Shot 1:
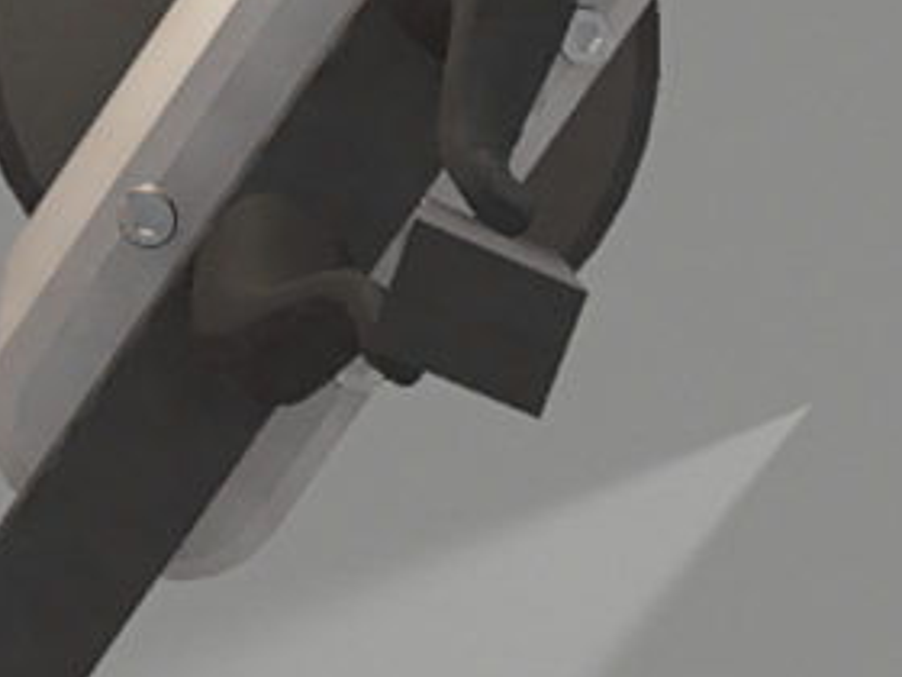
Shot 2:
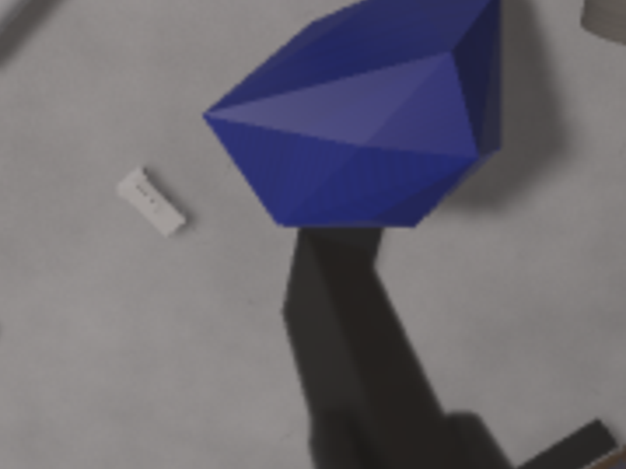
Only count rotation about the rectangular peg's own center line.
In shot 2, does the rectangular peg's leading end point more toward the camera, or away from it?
Away

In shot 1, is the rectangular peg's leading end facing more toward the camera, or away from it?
Toward

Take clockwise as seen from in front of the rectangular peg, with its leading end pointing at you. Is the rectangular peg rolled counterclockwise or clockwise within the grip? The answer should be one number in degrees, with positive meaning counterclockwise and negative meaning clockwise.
14
